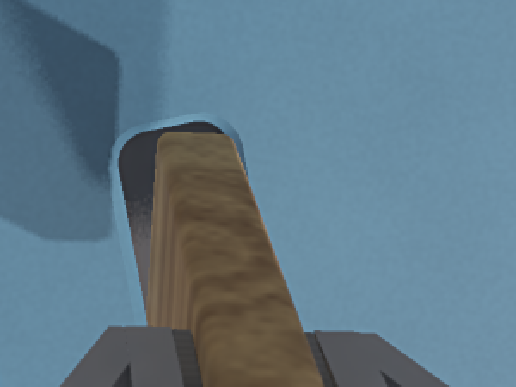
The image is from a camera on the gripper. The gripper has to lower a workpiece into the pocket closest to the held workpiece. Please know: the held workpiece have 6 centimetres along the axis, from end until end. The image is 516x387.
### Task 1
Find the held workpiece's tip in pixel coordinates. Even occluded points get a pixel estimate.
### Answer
[189, 229]
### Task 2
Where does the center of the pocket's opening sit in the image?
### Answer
[190, 241]
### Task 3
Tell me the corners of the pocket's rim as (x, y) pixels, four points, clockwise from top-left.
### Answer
[113, 142], [225, 118], [265, 339], [155, 363]
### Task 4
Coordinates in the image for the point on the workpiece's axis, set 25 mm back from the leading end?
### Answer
[220, 354]
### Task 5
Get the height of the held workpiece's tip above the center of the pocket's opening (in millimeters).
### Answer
7.2 mm
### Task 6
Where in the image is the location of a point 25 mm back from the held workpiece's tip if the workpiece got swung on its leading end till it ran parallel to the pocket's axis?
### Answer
[225, 353]
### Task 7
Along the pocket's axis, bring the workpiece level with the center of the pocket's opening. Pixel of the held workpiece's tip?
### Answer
[181, 201]
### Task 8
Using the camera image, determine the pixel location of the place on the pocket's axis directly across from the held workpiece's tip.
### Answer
[198, 271]
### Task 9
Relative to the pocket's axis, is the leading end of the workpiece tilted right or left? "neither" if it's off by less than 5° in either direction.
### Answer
neither
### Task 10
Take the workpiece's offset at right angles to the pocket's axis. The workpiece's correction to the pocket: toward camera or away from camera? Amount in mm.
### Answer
Away from camera, 4.0 mm.
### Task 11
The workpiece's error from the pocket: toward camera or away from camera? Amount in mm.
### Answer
Toward camera, 4.0 mm.
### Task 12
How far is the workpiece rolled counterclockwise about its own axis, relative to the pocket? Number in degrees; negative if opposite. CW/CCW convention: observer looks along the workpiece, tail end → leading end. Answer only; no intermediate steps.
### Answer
-14
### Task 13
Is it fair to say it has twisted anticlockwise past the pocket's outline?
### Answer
No
